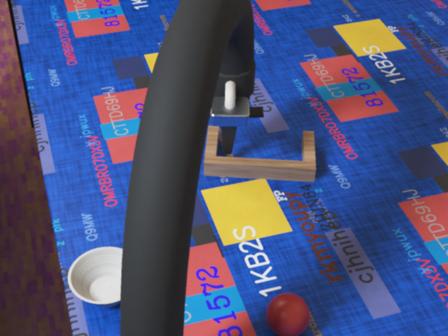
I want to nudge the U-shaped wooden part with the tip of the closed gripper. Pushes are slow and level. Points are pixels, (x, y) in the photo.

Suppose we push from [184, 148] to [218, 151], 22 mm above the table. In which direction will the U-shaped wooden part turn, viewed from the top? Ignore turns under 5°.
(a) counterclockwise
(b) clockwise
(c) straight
c
